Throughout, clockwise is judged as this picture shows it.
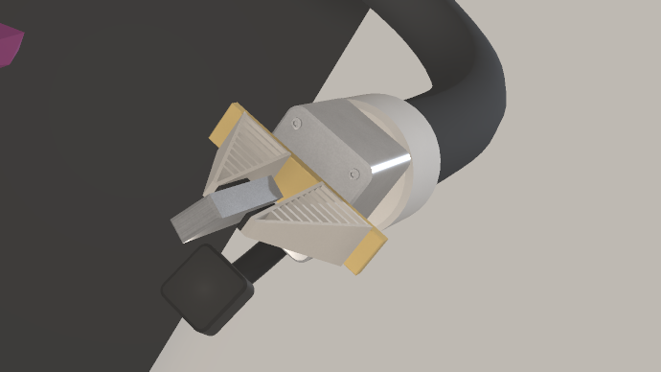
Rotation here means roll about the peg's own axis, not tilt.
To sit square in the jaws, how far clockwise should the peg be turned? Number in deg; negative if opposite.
-19.7
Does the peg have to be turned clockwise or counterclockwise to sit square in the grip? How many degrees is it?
Counterclockwise, 19.7 deg
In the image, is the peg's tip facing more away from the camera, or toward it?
Toward
